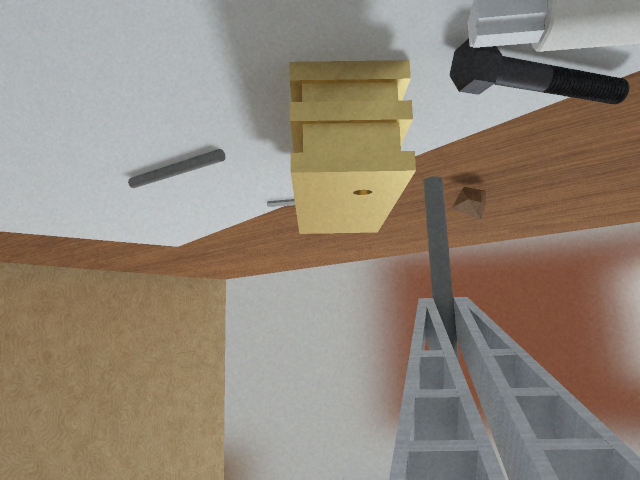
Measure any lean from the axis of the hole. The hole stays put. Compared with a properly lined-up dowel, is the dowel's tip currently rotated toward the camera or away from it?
The tip is rotated 5° away from the camera.
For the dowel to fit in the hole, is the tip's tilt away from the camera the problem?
Yes
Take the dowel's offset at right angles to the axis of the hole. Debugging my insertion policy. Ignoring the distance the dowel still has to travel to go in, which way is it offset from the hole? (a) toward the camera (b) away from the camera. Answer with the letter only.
a
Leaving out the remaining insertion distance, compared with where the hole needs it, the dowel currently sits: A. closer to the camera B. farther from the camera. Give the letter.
A
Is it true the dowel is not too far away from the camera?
Yes
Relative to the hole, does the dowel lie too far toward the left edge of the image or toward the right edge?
It lies too far toward the right edge.
